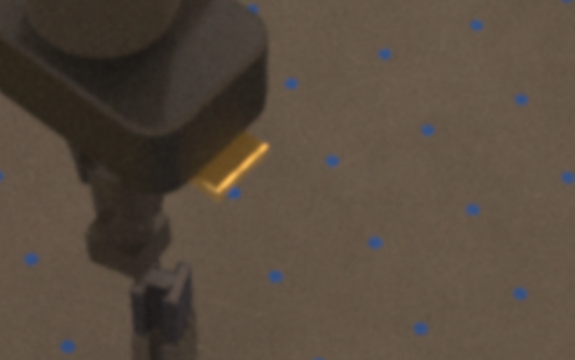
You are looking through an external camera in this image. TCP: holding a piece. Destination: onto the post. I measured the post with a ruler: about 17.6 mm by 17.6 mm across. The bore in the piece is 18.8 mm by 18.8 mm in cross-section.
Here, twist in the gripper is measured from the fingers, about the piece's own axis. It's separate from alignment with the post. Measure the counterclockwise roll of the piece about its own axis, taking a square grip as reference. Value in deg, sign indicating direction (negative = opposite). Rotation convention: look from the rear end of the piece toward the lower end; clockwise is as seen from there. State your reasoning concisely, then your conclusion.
Across its lower end, its midline runs from (104, 239) to (157, 260)
Square in the fingers, that would run from (108, 235) to (154, 264)
So it's rolled about 10° counterclockwise
Answer: +10

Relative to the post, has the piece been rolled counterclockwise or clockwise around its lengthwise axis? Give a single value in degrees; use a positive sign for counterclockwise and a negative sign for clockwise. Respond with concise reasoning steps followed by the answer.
Across its lower end, its midline runs from (104, 239) to (157, 260)
Matched to the post, that would run from (101, 244) to (160, 255)
So it's rolled about 12° clockwise
Answer: -12

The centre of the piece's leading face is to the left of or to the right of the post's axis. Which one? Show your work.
Lower end at (131, 249), post at (160, 274)
Gap along the axis ≈ 13.9 mm
Pushed straight on, it lands at (132, 271)
Its miss has a component of 27.4 px left
Scale that way ≈ 2.77 px/mm
Offset = 27.4 / 2.77 = 9.9 mm
Answer: Left

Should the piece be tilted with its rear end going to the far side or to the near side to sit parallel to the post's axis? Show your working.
If it were straight, the piece would be seen about 34° from end-on
It's seen about 42° from end-on
Its rear end leans 42 - 34 = 8° to the far side, so its lower end points to the near side
Answer: Near side

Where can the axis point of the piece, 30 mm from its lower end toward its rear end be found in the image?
(119, 191)

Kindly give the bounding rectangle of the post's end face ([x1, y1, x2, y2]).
[137, 256, 184, 293]

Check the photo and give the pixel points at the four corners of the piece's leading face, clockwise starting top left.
(121, 218), (174, 239), (140, 282), (87, 260)

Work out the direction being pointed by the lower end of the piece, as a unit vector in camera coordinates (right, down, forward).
[0.07, 0.59, 0.80]

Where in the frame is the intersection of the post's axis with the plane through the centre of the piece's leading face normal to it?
(159, 253)

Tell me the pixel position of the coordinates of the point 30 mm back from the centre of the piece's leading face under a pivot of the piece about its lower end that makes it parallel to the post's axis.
(126, 200)
